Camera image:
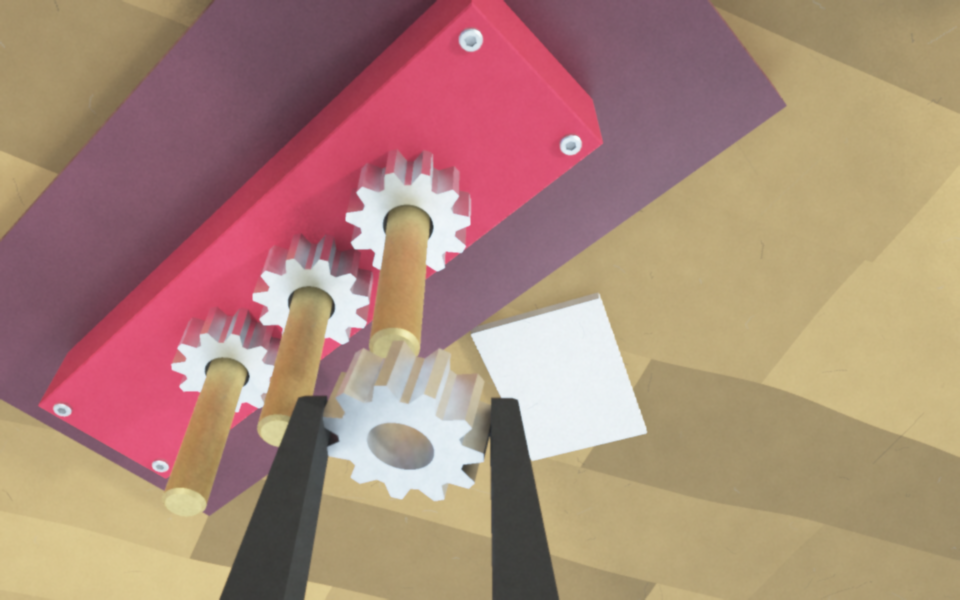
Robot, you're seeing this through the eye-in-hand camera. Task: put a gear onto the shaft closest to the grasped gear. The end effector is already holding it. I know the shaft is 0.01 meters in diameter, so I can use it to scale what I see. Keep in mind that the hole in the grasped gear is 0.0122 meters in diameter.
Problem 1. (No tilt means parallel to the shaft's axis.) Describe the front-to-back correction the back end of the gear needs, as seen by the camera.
Leaning toward the camera

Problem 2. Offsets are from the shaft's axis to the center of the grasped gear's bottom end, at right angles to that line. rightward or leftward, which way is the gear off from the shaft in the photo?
rightward

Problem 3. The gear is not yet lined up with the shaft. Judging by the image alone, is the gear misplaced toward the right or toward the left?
Toward the right

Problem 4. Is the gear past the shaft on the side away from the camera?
No

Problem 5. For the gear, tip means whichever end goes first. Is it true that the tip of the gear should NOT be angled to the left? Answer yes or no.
no
